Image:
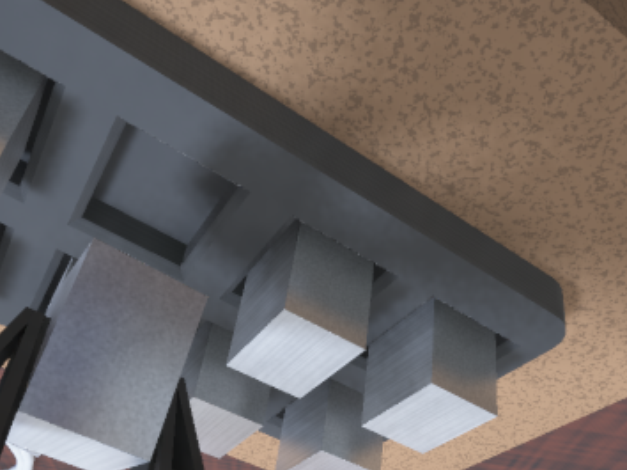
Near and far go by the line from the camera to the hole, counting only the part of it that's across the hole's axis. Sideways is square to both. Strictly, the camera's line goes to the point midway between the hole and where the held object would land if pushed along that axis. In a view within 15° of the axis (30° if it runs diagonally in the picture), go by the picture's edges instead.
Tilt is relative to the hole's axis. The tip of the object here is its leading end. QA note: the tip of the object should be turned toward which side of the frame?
Left

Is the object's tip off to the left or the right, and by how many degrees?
The right, 2°

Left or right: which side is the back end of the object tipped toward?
Left

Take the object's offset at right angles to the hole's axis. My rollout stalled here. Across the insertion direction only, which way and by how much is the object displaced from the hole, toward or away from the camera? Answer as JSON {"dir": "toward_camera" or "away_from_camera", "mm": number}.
{"dir": "toward_camera", "mm": 10.1}

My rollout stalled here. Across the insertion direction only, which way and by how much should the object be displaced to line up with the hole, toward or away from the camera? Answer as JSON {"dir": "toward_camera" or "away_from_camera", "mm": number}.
{"dir": "away_from_camera", "mm": 10.1}

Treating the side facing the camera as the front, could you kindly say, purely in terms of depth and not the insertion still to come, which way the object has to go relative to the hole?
Toward the back

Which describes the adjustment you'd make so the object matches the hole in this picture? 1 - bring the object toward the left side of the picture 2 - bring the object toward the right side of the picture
1

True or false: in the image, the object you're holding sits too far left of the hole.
False

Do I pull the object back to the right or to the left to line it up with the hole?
left

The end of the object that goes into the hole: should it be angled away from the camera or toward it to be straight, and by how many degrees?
Away from the camera, 13°

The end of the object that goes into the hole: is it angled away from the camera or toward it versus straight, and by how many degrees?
Toward the camera, 13°

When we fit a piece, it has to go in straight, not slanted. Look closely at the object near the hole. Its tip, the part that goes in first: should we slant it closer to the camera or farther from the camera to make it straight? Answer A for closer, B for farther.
B

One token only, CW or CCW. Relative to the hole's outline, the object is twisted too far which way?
CW
